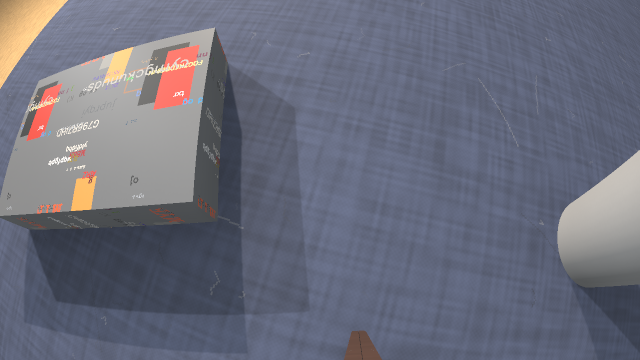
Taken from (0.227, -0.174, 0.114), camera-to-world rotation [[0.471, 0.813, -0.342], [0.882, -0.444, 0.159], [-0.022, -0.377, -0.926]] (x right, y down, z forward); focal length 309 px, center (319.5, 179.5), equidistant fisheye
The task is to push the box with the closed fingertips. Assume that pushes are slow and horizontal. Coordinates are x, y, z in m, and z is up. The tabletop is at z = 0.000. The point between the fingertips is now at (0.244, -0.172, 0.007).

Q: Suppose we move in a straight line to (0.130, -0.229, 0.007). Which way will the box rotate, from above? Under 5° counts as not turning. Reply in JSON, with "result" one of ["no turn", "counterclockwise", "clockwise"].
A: {"result": "counterclockwise"}
